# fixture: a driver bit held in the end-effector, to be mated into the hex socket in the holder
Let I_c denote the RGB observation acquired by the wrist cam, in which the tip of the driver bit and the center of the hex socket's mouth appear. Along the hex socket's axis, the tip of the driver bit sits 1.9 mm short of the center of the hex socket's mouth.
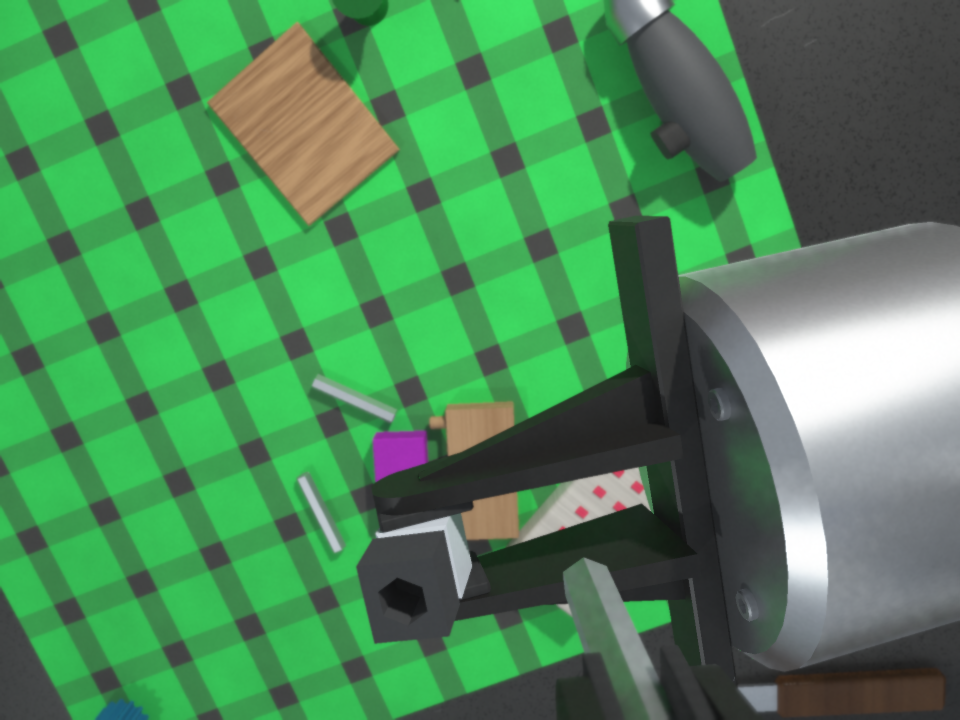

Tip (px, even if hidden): [585, 579]
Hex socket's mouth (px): [402, 601]
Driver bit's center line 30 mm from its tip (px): [636, 708]
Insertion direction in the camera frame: [0.14, -0.23, 0.96]
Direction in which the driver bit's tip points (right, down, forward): [-0.06, -0.19, 0.98]
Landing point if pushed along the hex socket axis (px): [585, 573]

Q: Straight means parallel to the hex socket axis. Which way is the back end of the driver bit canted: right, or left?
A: It's canted right.

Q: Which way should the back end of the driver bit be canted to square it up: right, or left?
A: It should be canted left.

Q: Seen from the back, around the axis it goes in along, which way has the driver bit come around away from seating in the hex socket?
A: Clockwise

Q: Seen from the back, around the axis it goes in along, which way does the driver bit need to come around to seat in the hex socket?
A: Counterclockwise

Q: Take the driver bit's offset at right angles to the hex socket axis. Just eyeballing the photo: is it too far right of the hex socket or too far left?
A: It's too far right.

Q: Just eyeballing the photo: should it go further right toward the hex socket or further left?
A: It should go further left.

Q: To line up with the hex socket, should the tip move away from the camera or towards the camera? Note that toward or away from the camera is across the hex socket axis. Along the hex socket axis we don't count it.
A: Away

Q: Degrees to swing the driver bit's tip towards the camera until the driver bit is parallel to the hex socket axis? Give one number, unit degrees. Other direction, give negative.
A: 5.0

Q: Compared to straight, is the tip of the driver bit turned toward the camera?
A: No
